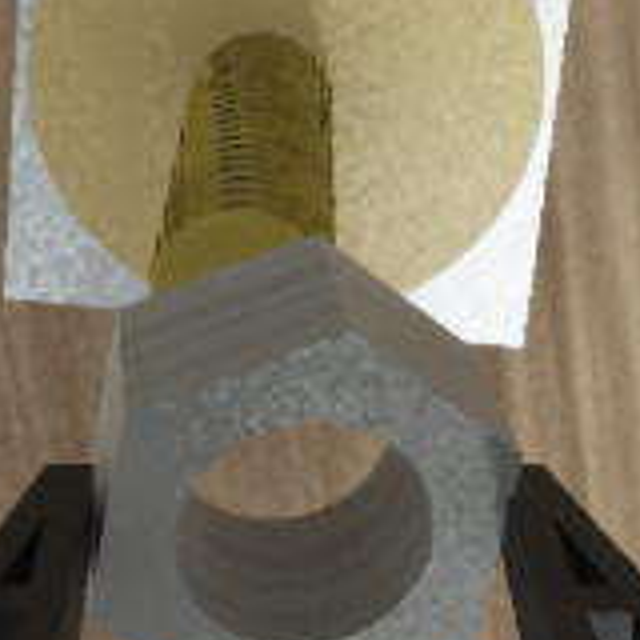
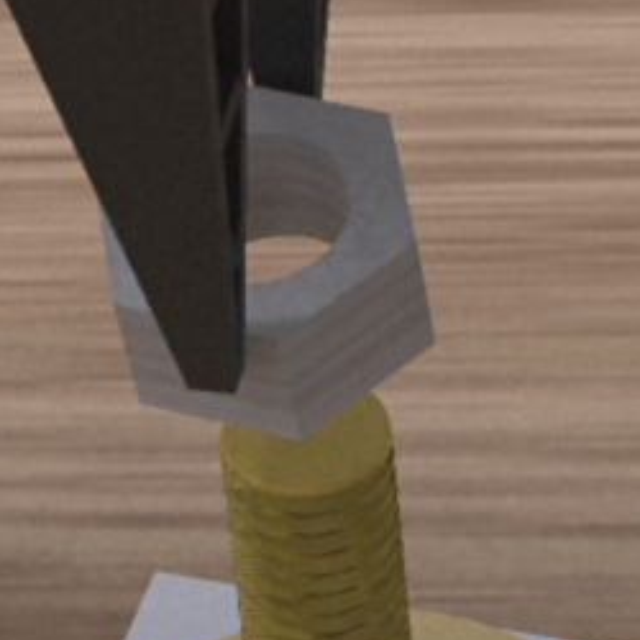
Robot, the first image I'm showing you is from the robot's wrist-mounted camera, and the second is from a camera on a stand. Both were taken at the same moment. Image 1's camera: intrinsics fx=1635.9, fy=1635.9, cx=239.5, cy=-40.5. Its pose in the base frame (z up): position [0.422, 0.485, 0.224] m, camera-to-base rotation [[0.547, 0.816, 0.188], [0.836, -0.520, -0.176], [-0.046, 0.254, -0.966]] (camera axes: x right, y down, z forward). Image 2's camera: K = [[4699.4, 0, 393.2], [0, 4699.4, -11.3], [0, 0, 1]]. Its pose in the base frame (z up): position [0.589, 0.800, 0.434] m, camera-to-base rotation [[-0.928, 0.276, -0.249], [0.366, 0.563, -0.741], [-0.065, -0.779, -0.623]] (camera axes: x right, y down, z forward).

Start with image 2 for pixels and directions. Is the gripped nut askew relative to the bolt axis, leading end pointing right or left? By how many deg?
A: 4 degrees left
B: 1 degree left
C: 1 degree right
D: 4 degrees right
D
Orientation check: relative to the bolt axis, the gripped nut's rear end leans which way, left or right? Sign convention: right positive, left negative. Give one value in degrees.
-4
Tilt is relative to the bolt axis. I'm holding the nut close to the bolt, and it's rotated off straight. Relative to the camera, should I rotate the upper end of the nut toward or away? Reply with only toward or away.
away
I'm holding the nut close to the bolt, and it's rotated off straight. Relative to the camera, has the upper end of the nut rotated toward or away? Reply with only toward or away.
toward
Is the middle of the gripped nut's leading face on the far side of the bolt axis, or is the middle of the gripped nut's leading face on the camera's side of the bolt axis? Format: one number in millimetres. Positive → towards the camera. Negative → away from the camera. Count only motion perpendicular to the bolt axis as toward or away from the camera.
4.0
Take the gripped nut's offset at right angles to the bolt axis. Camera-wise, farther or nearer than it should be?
Nearer
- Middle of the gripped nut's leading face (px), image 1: (279, 418)
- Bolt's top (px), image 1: (241, 301)
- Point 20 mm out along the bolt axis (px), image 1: (231, 402)
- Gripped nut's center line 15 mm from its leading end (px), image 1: (301, 521)
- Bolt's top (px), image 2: (304, 429)
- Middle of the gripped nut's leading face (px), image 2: (276, 310)
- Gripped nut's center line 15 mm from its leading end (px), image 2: (255, 219)
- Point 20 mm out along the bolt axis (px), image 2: (290, 296)
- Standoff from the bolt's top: 21.9 mm
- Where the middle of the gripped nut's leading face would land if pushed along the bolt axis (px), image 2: (292, 456)
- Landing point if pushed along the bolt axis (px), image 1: (284, 306)
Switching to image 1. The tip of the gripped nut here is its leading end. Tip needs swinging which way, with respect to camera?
Away from the camera.
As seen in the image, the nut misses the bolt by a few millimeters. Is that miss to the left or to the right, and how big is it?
To the right, 4.3 mm
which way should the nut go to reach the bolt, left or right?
left
